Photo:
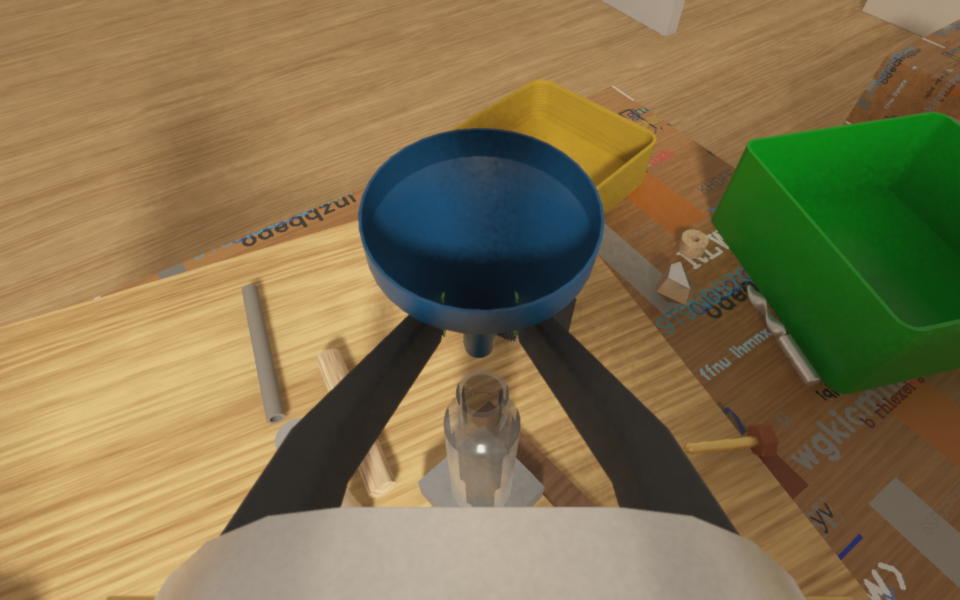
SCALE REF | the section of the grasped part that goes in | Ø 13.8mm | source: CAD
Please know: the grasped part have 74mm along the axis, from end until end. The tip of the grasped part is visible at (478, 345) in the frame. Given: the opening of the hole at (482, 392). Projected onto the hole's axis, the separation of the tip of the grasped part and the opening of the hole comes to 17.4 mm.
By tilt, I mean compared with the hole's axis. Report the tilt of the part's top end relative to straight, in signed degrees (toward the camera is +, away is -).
+4°

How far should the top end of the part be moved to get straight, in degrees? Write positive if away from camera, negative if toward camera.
+4°

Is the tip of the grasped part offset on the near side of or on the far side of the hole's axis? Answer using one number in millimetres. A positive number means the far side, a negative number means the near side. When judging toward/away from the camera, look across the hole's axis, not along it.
11

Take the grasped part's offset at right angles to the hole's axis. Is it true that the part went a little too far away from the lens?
Yes

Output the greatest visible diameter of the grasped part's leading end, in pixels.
29 px

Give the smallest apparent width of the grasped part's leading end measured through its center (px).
26 px

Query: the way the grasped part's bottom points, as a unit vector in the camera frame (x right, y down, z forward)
[-0.01, 0.54, 0.84]

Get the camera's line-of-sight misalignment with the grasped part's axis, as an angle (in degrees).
28 deg

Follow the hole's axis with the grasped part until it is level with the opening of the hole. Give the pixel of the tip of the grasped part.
(478, 368)

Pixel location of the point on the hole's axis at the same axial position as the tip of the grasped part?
(482, 370)

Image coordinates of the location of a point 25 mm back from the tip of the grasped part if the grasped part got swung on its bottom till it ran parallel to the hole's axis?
(478, 305)
